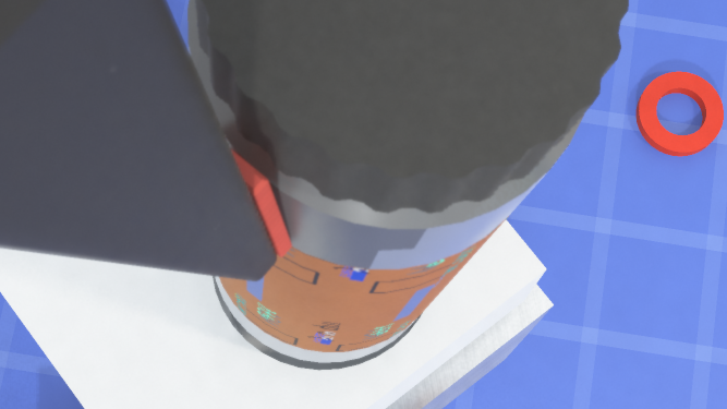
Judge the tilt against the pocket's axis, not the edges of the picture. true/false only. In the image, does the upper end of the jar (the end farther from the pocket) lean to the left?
false

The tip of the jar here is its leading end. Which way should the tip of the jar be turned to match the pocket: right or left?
Right

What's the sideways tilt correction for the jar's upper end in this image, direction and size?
Left, 8°
